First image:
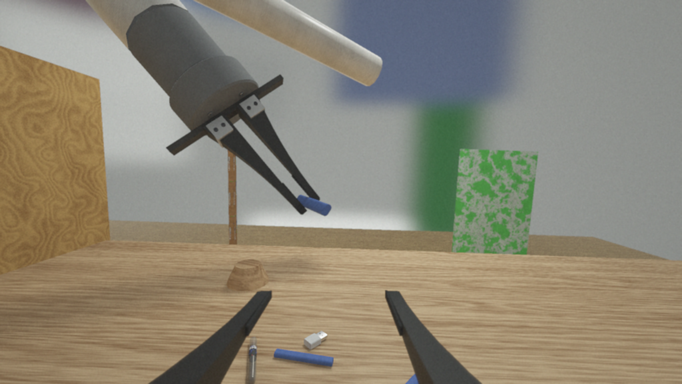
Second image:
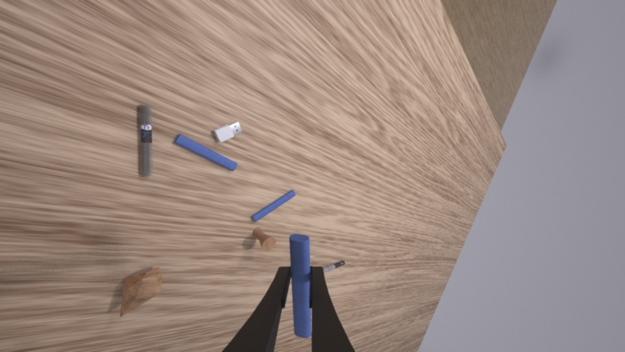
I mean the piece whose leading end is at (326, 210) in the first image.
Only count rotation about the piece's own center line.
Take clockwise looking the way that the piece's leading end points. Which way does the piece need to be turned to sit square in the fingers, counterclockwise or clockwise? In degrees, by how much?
16.8 degrees counterclockwise

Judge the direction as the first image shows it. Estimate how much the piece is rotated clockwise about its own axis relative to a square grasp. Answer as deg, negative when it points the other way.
-16.8

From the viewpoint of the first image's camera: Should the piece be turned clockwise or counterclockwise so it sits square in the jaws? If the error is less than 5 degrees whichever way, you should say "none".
clockwise
